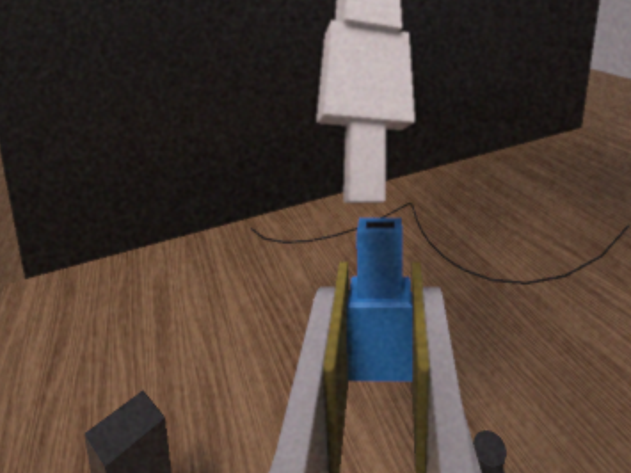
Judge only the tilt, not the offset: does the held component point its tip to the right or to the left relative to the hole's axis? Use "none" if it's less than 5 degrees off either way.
none
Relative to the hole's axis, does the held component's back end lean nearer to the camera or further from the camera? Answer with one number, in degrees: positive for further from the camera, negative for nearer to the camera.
27
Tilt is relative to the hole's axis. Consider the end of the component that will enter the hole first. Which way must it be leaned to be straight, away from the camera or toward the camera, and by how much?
Away from the camera, 27°
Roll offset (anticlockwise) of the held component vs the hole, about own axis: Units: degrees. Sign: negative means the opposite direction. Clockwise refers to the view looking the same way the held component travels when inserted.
20
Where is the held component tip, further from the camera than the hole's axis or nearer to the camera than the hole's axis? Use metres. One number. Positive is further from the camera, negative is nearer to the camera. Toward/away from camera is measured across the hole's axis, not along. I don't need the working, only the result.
-0.0185
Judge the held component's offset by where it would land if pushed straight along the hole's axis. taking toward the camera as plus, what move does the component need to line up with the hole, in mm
-18.5 mm
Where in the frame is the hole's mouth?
[380, 224]
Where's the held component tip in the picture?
[364, 201]
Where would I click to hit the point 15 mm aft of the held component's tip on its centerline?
[366, 85]
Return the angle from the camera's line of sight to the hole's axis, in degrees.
66
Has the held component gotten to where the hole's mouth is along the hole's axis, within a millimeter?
No
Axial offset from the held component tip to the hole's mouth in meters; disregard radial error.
0.0112 m
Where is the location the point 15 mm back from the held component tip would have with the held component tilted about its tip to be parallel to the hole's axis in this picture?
[363, 78]
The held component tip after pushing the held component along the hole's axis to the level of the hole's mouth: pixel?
[364, 291]
